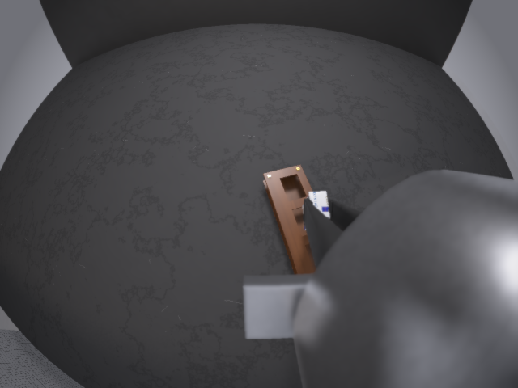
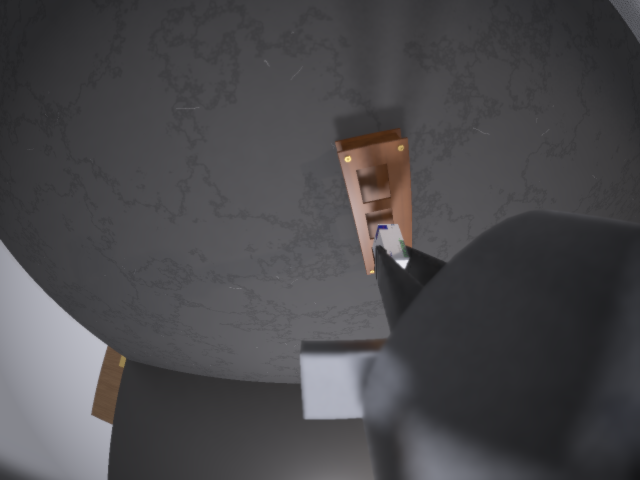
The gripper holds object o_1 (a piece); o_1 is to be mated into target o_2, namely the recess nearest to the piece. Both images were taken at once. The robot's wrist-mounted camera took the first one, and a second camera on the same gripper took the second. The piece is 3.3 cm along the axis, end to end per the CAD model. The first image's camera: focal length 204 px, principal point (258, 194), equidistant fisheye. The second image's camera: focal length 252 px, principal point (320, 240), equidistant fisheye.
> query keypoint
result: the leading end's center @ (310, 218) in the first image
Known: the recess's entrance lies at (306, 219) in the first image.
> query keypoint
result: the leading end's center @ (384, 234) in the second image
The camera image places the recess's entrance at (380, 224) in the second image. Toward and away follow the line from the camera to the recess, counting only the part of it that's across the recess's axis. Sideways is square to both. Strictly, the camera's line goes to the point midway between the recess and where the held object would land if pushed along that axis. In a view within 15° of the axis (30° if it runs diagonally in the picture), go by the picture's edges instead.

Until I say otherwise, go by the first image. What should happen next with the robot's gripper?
Turn the piece 16° counterclockwise, as seen from its rear end. Move the piece 4.0 mm up in the image. Then guide it straight in.
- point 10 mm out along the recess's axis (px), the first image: (308, 216)
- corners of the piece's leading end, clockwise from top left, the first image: (303, 207), (316, 207), (318, 229), (305, 229)
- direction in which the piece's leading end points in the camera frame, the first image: [0.01, 0.45, 0.89]
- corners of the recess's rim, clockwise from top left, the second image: (364, 213), (392, 207), (394, 234), (369, 239)
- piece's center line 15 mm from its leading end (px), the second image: (388, 250)
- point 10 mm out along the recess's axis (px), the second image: (383, 233)
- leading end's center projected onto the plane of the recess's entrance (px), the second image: (380, 220)
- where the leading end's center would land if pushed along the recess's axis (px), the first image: (307, 223)

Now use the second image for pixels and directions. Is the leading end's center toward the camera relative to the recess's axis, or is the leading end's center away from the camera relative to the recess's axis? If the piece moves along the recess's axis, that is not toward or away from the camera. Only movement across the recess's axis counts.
toward
